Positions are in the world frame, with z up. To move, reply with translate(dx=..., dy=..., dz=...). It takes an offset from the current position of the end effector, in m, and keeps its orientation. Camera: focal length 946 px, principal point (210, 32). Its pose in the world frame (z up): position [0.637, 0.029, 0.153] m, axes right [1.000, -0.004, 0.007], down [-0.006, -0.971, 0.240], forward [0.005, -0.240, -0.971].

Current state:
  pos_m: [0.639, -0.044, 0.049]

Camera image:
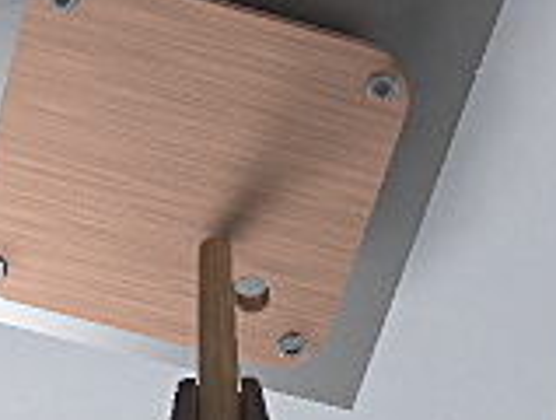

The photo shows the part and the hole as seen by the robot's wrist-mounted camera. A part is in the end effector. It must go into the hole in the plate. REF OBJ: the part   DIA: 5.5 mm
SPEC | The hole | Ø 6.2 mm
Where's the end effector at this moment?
[0.639, -0.044, 0.049]

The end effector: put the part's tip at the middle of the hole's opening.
translate(dx=0.006, dy=-0.009, dz=-0.002)
